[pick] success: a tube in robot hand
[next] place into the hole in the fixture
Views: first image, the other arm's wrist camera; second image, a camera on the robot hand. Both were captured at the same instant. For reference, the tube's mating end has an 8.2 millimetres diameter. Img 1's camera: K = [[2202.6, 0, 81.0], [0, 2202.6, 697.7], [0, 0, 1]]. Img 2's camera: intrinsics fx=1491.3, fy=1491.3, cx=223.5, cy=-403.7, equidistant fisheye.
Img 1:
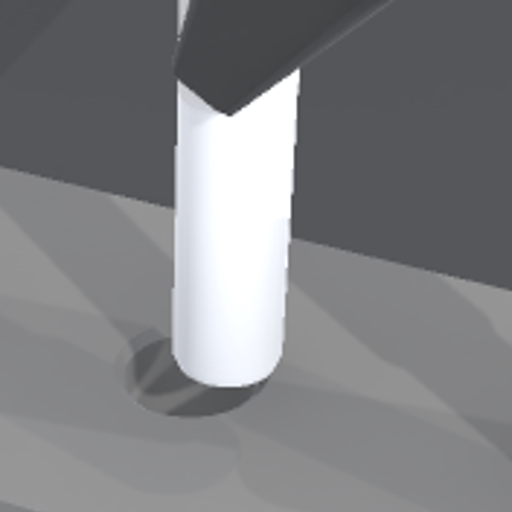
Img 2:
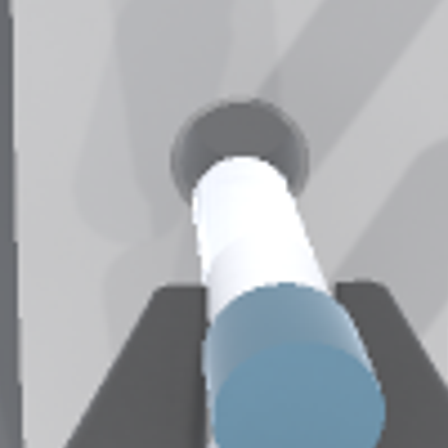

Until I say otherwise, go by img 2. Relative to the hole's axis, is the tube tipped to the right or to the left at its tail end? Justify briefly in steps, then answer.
Tip at (241,199)
30 mm back along its center line: (274,327)
If it were straight, that would be at (234,330)
The difference has a component of 40.2 px to the right
At about 15.24 px/mm, that's 40.2 / 15.24 = 2.6 mm
Its tail end leans asin(2.6 / 30) = 5° that way, so its tip points to the left
So: right
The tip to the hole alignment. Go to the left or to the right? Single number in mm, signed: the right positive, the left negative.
-0.3
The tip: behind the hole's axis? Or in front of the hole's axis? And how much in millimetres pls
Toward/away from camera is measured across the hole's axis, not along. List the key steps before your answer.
Img 2: tip at (241,199), hole at (240,162)
Img 1: tip at (226,359), hole at (191,367)
Let g be the gap along the axis, d the offset away from img 2's camera, and s the offset to the right in img 2
s ≈ 0.3 mm
In img 2 it looks 3.2 mm out along the axis: 0.27 g + 0.96 d = 3.2
In img 1 it looks 0.5 mm out along the axis: 0.79 g - 0.29 d + 0.54 s = 0.5
Solving: g = 1.5 mm, d = 2.9 mm
So: behind, 2.9 mm
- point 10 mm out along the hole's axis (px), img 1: (190,257)
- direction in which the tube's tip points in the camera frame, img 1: [0.01, 0.75, 0.66]
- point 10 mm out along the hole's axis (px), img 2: (238,196)
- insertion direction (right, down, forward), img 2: [0.03, 0.10, 0.99]
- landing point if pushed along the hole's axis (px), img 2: (241,194)
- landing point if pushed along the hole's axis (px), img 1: (226,376)
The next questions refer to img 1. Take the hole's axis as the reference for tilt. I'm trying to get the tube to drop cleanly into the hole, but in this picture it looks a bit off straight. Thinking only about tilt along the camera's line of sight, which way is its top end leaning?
Away from the camera
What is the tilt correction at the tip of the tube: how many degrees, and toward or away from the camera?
5° away from the camera
